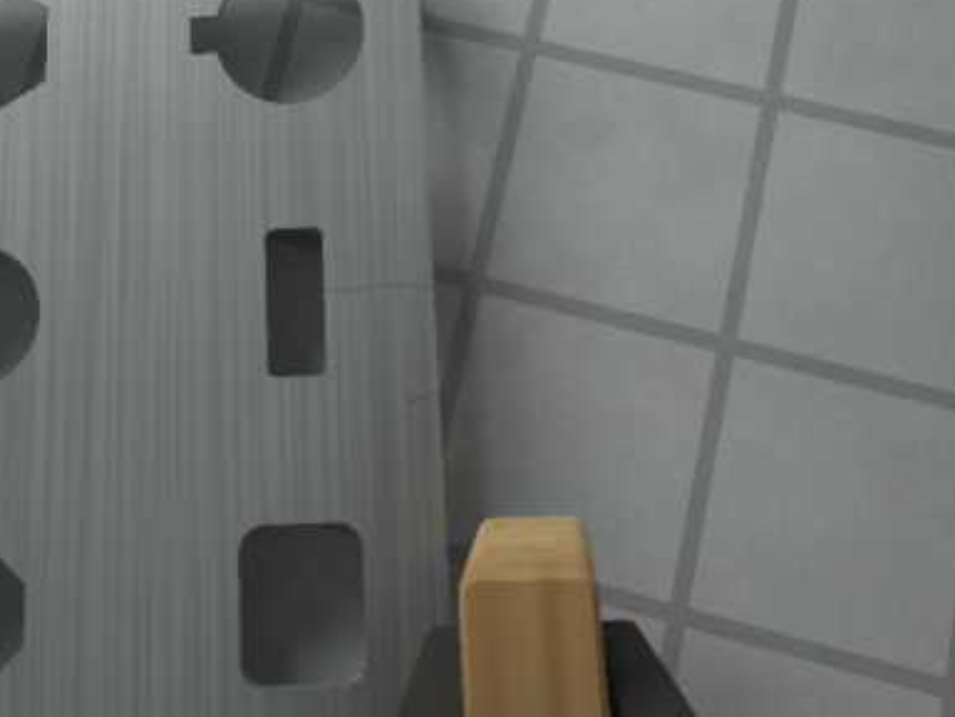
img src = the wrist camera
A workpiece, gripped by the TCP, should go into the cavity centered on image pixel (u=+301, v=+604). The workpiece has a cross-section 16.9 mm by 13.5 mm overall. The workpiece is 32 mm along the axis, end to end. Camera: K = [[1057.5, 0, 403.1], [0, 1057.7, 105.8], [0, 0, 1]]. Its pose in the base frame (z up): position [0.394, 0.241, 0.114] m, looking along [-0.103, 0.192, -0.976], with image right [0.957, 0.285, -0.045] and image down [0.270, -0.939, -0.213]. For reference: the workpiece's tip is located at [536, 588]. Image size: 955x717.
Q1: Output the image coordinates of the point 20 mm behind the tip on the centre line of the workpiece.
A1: [534, 633]

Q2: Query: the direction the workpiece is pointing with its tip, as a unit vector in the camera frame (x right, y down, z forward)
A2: [0.13, 0.21, 0.97]

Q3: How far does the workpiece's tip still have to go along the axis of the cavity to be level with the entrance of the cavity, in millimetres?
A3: Can't tell exactly from nearly end-on: probably 0 to 6 mm. A side view would settle it.

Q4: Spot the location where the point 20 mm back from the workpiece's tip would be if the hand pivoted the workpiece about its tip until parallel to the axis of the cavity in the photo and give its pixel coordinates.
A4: [550, 632]

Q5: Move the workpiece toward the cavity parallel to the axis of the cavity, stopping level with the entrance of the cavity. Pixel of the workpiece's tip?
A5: [533, 581]

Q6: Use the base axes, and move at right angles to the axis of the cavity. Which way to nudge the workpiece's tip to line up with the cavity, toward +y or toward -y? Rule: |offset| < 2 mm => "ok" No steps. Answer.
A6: -y

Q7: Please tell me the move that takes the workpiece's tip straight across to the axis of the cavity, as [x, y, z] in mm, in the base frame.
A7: [-27.4, -11.4, 0.0]

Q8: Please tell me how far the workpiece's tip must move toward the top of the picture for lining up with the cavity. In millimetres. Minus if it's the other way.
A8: -3.1

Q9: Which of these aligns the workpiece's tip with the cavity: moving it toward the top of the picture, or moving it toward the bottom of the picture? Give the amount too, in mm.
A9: 3.1 mm down

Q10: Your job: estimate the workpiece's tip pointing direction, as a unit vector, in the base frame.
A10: [0.08, 0.03, -1.00]

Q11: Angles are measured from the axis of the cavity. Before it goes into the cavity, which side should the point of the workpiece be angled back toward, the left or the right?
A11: It should be angled back toward the left.

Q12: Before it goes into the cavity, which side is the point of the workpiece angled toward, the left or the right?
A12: It's angled toward the right.

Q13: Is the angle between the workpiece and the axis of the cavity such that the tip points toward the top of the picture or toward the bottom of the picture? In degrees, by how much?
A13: 0.4° up

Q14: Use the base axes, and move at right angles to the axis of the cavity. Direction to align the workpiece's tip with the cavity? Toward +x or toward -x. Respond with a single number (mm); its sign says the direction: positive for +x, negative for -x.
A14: -27.4
